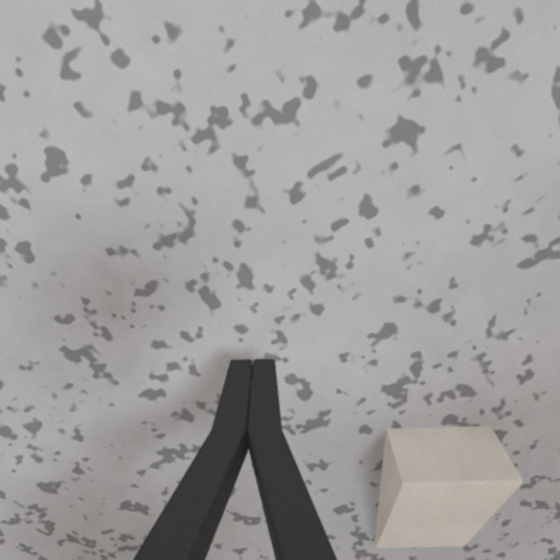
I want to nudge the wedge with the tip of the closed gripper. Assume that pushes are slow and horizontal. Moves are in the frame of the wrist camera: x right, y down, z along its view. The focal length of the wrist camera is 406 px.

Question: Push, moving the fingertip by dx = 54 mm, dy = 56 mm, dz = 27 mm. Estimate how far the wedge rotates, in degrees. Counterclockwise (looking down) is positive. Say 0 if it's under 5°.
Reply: 0
